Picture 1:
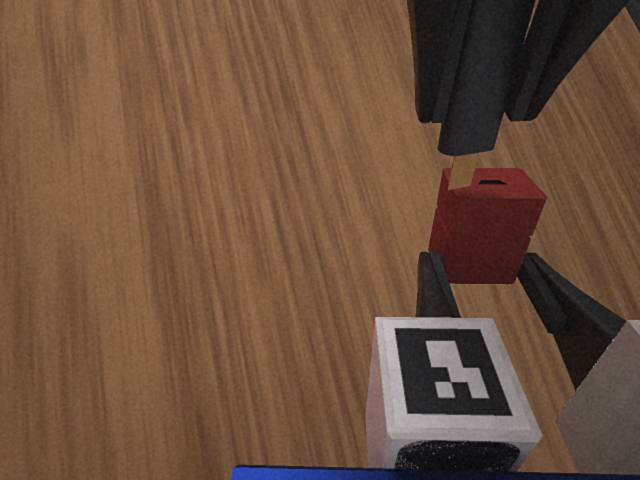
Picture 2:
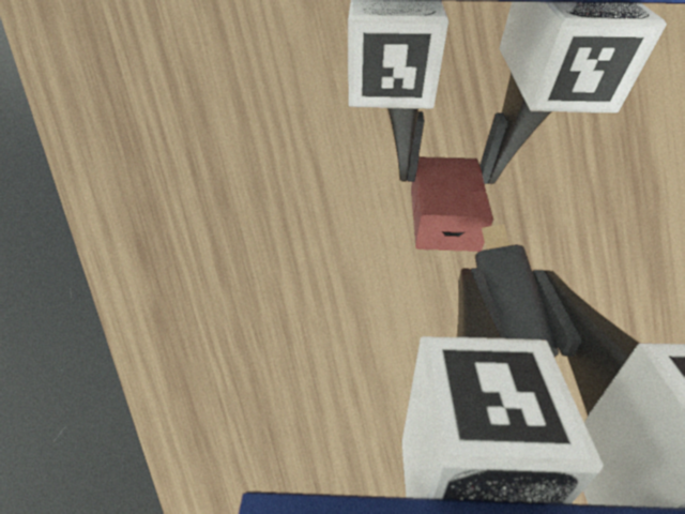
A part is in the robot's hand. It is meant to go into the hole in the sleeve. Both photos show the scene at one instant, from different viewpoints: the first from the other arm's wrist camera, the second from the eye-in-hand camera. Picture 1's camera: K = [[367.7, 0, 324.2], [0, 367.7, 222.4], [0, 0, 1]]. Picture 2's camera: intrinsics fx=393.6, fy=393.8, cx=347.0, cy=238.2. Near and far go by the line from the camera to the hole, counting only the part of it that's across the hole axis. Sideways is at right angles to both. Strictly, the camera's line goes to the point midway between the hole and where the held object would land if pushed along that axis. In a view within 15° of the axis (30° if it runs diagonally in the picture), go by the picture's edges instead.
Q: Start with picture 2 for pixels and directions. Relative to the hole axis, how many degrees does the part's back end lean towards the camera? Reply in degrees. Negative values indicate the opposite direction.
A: 0

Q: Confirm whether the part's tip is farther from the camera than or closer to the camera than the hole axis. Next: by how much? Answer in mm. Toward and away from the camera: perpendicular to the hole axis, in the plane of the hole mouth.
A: closer, 1 mm

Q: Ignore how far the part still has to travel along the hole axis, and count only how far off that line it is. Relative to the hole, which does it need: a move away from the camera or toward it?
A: away

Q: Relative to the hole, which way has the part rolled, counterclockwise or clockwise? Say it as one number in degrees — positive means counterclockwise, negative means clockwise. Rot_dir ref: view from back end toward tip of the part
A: 20

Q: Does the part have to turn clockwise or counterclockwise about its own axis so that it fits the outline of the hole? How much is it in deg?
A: clockwise, 20 degrees
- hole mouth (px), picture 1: (491, 182)
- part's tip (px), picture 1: (457, 186)
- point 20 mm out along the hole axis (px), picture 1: (519, 82)
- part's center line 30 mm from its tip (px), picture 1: (496, 11)
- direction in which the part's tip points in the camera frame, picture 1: [0.01, 0.82, 0.57]
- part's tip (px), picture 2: (492, 227)
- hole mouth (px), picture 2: (452, 234)
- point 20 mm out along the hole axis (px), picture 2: (464, 302)
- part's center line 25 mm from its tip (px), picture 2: (516, 320)
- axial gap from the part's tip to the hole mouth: 1 mm
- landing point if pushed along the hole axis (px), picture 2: (491, 223)
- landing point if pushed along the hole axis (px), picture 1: (455, 192)

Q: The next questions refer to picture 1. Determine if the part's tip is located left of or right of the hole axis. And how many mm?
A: left, 6 mm

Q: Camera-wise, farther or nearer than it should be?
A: Nearer

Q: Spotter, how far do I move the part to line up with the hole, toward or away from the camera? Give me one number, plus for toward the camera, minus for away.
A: -7 mm
